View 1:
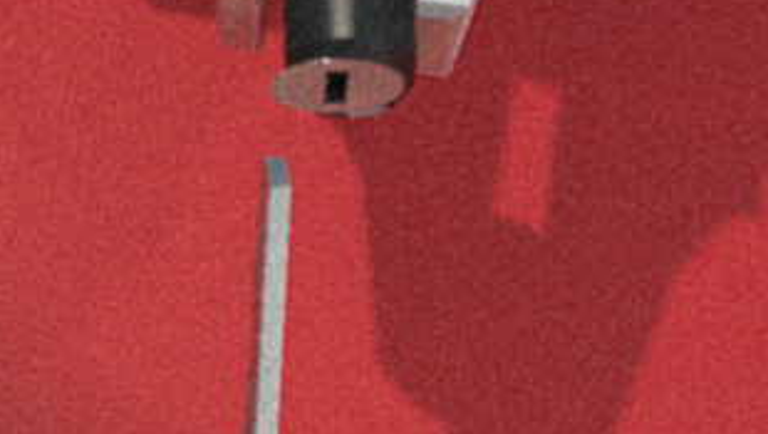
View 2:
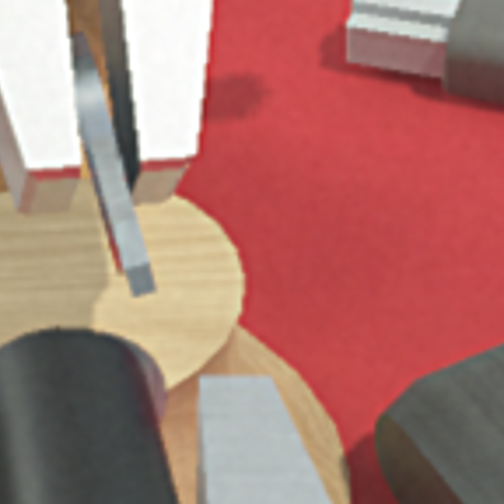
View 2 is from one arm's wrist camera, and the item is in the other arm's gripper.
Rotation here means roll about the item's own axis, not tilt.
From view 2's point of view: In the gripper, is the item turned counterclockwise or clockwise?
counterclockwise
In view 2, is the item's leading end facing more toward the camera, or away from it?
toward
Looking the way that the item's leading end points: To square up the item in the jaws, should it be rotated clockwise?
no
